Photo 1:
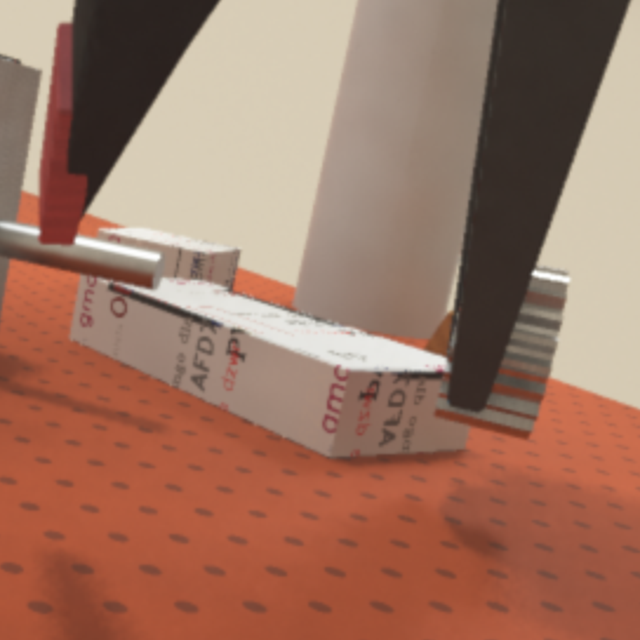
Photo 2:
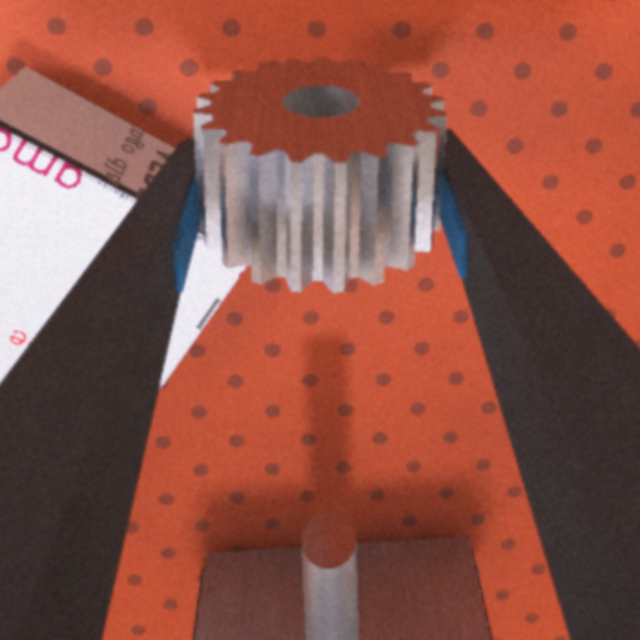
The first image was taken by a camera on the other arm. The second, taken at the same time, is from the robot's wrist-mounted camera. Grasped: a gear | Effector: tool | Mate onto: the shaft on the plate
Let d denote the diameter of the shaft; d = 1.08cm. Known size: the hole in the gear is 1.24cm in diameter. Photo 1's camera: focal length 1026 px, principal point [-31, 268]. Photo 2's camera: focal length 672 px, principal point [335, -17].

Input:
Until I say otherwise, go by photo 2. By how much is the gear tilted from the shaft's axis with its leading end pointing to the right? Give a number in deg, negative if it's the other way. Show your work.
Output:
Leading end at [319, 210]
20 mm back along its center line: [320, 101]
If it were straight, that would be at [316, 101]
The difference has a component of 4.7 px to the right
At about 6.14 px/mm, that's 4.7 / 6.14 = 0.8 mm
Its back end leans asin(0.8 / 20) = 2° that way, so its leading end points to the left
Final answer: -2
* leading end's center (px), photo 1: [452, 334]
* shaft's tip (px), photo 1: [159, 271]
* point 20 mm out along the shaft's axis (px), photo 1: [233, 287]
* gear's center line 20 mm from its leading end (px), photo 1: [545, 355]
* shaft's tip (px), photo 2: [328, 539]
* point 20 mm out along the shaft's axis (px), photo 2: [325, 458]
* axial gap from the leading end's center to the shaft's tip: 73.1 mm
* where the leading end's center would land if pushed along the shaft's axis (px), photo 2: [331, 539]
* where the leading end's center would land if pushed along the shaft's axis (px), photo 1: [158, 271]
